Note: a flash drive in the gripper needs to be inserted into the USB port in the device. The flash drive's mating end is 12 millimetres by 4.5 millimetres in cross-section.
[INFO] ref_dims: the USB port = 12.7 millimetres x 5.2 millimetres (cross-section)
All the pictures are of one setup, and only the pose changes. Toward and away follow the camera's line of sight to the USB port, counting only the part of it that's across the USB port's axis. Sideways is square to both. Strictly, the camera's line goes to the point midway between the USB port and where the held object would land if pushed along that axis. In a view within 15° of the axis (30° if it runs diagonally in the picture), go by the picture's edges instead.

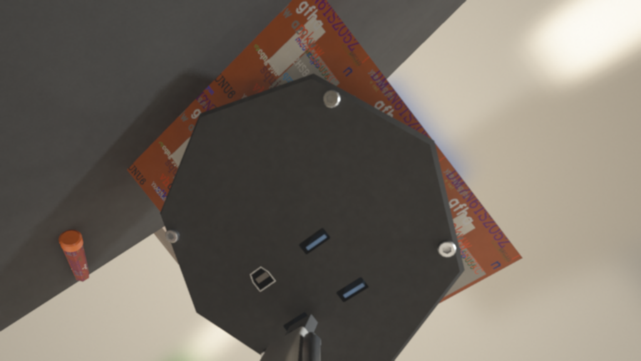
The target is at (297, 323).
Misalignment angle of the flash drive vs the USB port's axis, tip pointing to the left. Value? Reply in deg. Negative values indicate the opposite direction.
-2.0
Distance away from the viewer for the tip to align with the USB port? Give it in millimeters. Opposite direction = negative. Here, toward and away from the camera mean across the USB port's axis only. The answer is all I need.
4.2
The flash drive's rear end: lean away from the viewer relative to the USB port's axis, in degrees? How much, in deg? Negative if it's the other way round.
2.4
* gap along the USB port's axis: 3.8 mm

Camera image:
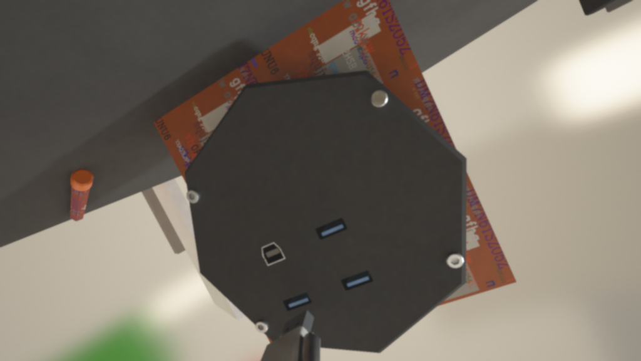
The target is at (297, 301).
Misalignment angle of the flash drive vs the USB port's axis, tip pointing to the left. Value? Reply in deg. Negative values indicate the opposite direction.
6.0
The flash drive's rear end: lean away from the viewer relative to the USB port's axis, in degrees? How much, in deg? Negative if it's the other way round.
5.4
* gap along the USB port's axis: 10.7 mm

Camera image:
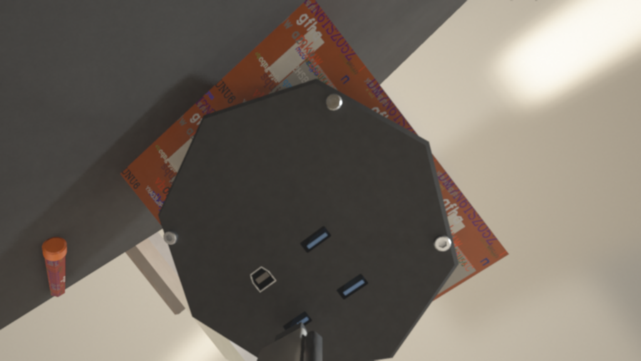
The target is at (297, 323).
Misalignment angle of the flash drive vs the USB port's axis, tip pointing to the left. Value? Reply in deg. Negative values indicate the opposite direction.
4.6
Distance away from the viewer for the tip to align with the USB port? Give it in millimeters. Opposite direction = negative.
-1.4
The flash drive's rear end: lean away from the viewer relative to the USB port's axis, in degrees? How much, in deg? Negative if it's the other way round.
-9.4
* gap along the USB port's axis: 5.1 mm

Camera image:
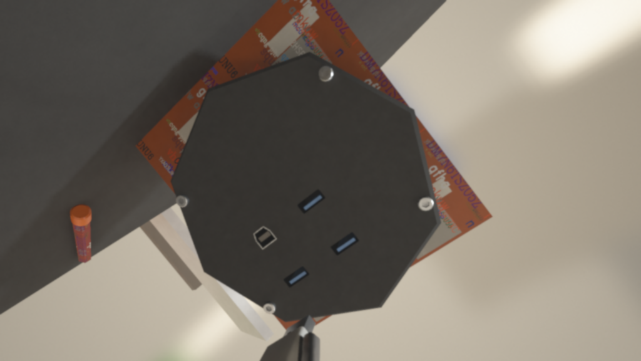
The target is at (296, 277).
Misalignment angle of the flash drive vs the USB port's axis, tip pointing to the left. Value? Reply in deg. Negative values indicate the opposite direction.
-2.1
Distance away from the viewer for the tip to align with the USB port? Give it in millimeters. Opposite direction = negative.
-5.0
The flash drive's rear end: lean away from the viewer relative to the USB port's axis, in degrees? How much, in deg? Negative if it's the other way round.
-0.3
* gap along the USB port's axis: 21.7 mm

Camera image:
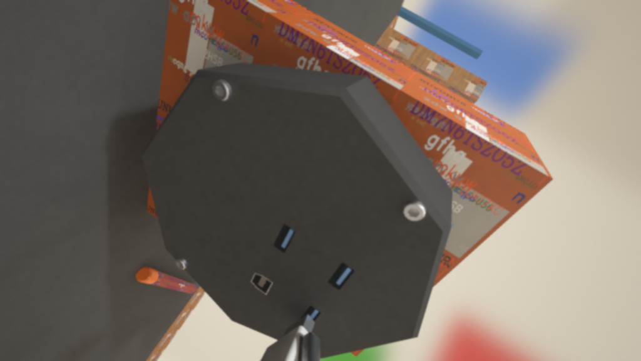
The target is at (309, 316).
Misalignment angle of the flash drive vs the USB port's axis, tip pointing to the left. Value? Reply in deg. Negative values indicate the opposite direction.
3.8
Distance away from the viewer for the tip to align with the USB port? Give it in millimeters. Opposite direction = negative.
-3.0
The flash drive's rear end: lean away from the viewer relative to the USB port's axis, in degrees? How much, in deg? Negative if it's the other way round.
-19.0
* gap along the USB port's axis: 3.4 mm

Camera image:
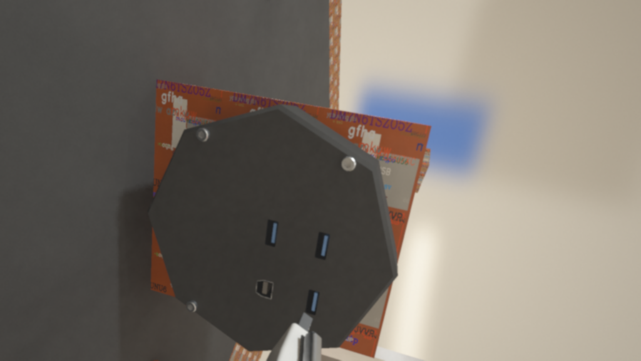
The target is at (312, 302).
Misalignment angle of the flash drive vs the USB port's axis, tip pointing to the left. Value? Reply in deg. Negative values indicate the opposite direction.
0.8
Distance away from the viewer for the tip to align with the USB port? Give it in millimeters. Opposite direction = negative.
2.6
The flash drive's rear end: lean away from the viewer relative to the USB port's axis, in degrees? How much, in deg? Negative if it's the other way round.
-2.0
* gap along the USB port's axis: 19.9 mm

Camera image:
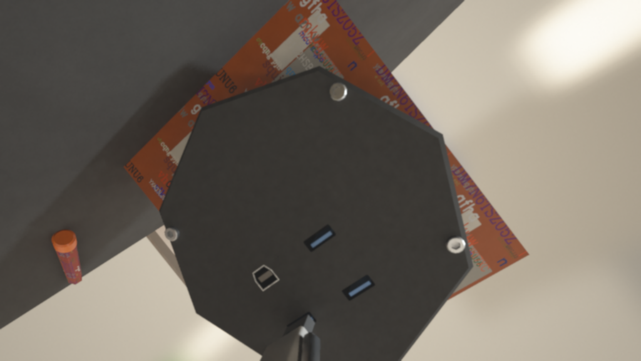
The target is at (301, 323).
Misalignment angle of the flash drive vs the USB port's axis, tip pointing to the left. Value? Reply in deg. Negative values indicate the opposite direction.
0.0
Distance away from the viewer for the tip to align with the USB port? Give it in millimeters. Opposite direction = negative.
0.0
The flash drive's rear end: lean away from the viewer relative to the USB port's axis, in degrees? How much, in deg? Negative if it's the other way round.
0.0
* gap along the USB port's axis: 1.2 mm

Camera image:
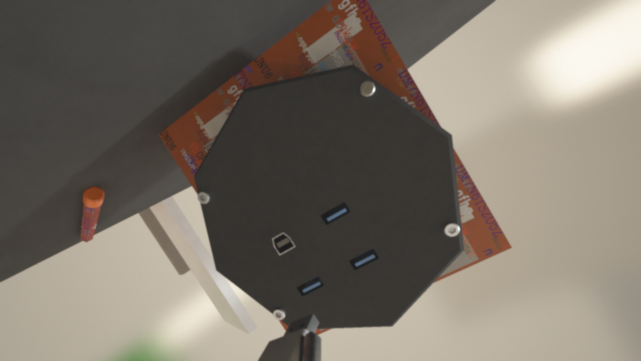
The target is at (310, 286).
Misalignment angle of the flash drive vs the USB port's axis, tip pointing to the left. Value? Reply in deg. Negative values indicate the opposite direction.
-2.8
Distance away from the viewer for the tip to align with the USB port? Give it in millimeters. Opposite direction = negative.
-2.3
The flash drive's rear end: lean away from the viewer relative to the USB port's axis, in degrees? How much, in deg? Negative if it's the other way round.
6.5
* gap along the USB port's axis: 21.1 mm
